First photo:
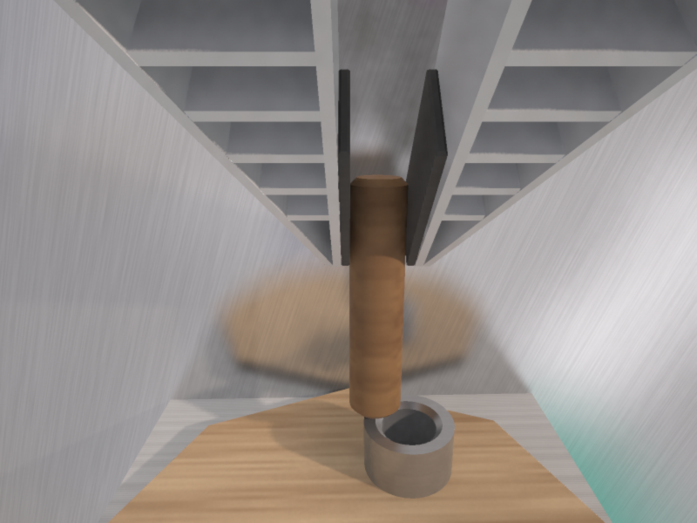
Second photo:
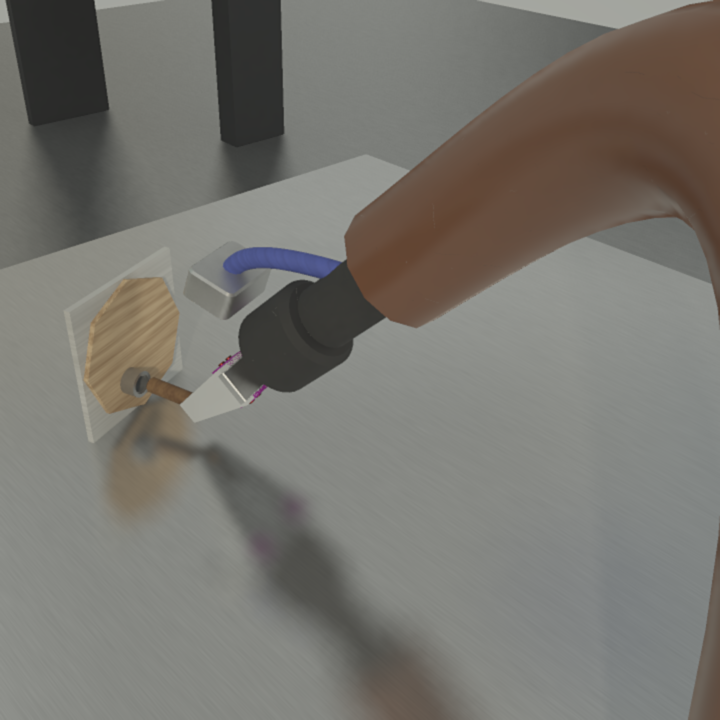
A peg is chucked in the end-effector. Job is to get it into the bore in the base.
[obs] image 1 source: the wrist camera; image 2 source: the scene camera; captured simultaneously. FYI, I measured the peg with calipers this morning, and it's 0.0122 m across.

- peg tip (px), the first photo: (374, 407)
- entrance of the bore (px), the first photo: (408, 421)
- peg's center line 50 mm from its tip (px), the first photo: (378, 198)
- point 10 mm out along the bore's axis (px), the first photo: (409, 385)
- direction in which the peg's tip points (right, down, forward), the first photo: [0.00, 0.96, 0.27]
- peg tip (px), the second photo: (150, 384)
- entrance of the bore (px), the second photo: (142, 384)
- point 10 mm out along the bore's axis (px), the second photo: (152, 387)
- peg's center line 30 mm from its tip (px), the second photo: (182, 396)
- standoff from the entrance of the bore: 1.2 mm
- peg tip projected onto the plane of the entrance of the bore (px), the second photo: (148, 383)
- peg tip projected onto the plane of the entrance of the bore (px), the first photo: (374, 411)
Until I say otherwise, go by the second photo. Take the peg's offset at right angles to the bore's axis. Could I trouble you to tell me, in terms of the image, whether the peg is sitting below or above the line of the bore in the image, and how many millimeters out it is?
Above, 2.2 mm
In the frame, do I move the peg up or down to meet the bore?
down
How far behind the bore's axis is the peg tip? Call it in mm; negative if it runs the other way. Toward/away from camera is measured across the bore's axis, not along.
8.4
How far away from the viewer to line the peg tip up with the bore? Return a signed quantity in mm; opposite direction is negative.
-8.4
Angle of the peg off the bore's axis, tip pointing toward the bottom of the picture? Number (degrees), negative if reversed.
-3
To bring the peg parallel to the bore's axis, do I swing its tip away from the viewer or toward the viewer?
away
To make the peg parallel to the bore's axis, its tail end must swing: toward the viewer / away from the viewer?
toward
